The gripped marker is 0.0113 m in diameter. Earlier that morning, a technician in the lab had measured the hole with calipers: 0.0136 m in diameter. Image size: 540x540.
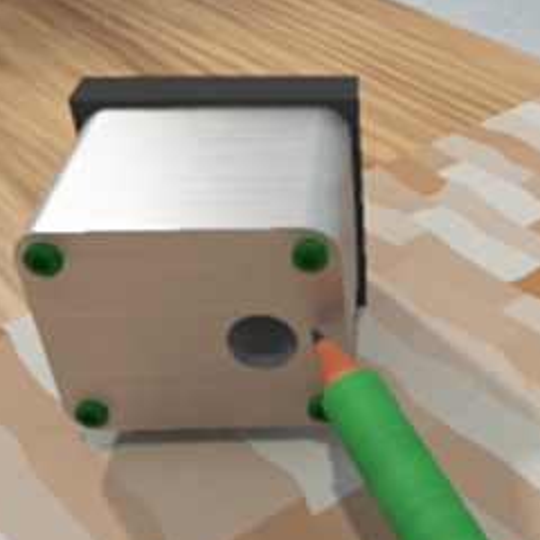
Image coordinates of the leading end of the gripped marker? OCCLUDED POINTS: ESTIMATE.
(313,331)

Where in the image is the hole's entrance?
(262,342)

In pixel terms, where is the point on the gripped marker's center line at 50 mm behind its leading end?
(432,524)

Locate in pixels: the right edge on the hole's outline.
(298,347)

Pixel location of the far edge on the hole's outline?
(259,368)

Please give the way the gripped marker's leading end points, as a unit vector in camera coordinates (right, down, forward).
[-0.46, -0.56, 0.69]

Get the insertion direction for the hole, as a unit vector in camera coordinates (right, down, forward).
[-0.05, -0.62, 0.78]

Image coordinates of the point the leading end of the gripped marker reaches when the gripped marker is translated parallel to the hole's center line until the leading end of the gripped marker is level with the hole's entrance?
(314,326)

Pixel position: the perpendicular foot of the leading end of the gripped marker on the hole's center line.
(261,347)

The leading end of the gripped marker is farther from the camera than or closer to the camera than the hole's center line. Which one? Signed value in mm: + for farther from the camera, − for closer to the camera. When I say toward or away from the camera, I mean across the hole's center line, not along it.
-5.5

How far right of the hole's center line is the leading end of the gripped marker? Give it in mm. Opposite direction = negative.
9.2

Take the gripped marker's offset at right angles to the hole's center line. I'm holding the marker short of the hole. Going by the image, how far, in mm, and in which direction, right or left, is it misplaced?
9.2 mm, right

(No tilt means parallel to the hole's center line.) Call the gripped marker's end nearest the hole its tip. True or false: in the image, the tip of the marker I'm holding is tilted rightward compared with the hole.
False
